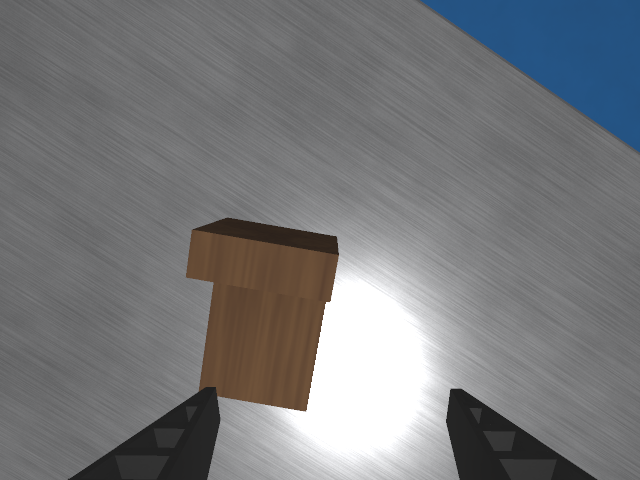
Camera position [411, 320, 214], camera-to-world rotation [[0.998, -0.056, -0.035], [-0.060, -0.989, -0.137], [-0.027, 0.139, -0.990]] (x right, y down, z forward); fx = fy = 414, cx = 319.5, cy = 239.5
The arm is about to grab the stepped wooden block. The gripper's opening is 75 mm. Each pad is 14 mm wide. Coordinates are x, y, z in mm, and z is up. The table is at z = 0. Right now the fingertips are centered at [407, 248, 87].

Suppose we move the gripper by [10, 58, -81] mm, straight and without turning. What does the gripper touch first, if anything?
The stepped wooden block
